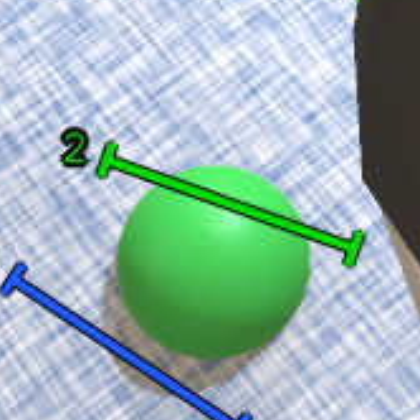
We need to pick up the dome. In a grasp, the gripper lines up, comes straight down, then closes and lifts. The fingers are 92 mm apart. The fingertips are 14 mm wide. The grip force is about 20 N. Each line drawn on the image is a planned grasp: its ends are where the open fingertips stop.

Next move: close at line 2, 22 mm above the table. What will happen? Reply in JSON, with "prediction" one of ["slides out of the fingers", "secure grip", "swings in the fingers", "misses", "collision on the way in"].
{"prediction": "slides out of the fingers"}
